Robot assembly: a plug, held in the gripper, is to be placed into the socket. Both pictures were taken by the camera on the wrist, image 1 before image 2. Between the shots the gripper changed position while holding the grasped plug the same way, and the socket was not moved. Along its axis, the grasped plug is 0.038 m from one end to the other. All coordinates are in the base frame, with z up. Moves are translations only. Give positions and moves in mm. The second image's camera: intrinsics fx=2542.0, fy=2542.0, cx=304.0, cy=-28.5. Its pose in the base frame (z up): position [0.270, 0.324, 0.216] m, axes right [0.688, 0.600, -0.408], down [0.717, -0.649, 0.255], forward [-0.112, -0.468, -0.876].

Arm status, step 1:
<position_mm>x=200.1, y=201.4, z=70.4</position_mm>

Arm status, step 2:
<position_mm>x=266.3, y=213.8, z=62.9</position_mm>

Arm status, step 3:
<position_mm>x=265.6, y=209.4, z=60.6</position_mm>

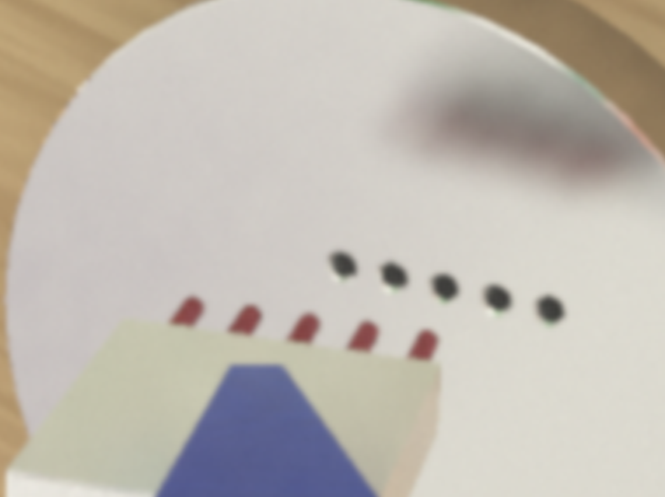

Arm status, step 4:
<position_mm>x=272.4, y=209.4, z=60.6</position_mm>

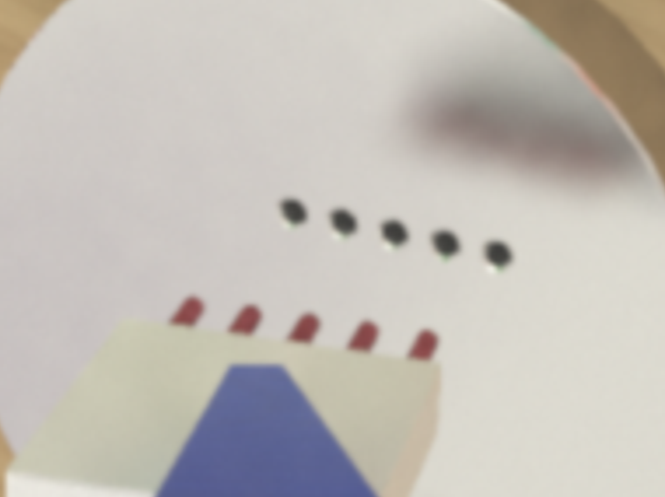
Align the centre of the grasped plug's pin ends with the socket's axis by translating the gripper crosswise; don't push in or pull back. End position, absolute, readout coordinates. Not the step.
x=271.6, y=208.7, z=60.6
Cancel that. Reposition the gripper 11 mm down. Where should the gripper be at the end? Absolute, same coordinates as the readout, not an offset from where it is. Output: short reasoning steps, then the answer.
Now at x=272.4, y=209.4, z=60.6
Move by x=0.0, y=0.0, z=-11.0
x: 272.4 + 0.0 = 272.4
y: 209.4 + 0.0 = 209.4
z: 60.6 - 11.0 = 49.6
Final answer: x=272.4, y=209.4, z=49.6
